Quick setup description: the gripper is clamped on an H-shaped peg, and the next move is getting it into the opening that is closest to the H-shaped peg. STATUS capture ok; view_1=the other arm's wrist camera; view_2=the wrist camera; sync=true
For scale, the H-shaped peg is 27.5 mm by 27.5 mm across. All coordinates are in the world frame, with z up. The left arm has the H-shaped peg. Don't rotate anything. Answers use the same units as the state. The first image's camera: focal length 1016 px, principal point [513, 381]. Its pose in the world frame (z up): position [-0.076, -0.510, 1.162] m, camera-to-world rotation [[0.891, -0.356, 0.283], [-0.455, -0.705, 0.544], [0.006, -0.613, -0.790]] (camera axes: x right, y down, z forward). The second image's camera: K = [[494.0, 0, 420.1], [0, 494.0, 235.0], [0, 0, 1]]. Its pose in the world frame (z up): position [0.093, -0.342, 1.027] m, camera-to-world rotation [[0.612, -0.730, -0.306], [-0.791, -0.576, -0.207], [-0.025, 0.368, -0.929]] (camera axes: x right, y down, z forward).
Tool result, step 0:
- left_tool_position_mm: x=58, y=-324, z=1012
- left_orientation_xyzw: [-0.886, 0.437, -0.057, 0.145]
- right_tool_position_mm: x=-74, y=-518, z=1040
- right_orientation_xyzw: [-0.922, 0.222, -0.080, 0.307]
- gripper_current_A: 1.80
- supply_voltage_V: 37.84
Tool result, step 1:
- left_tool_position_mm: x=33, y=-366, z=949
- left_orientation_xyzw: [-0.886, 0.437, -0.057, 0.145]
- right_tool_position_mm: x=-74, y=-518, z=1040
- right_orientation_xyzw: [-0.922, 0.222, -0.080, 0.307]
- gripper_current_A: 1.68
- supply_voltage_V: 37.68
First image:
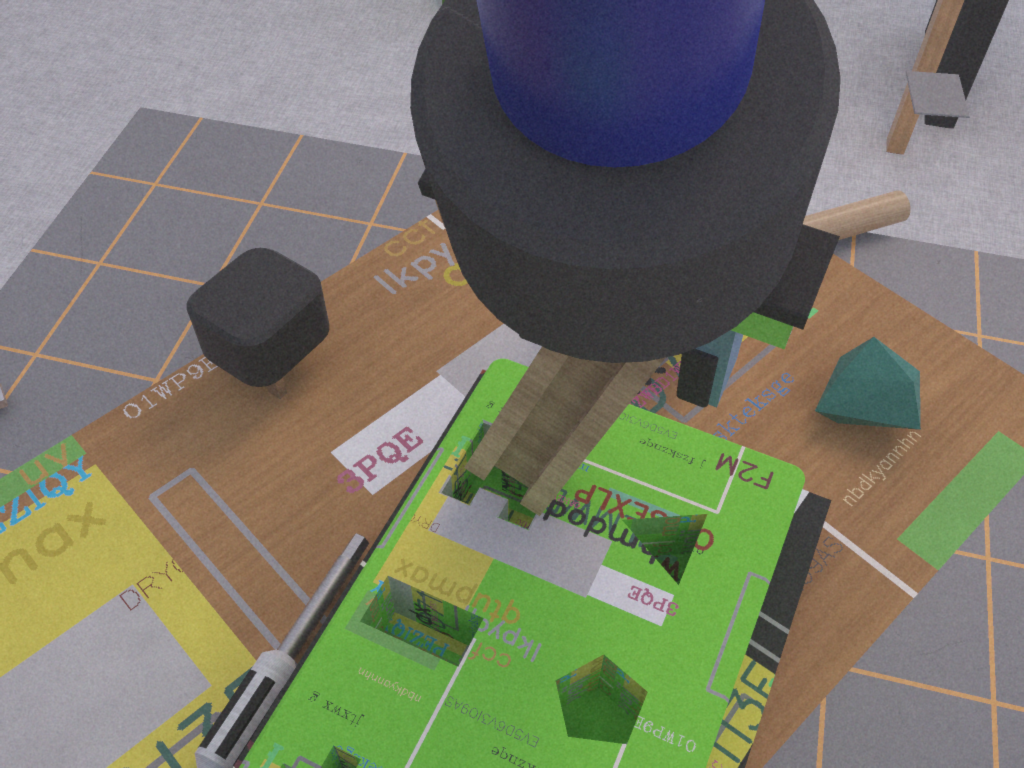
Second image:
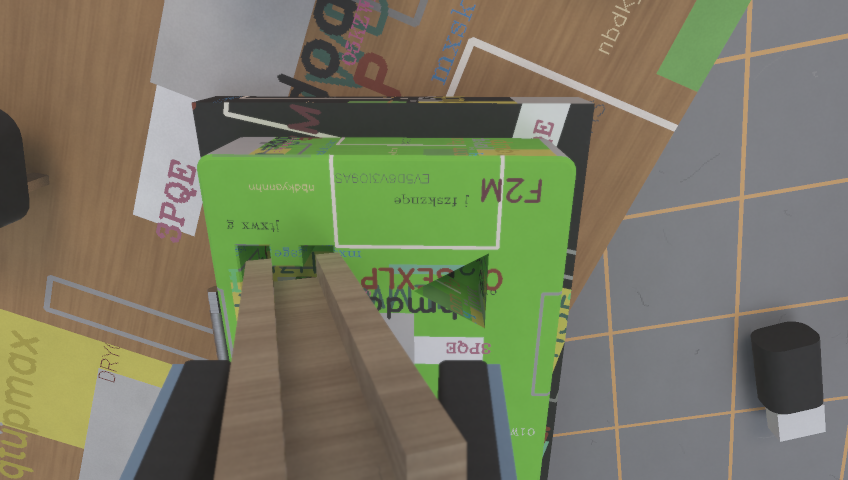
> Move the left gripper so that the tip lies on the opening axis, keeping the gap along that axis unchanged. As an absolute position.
x=30, y=-363, z=949
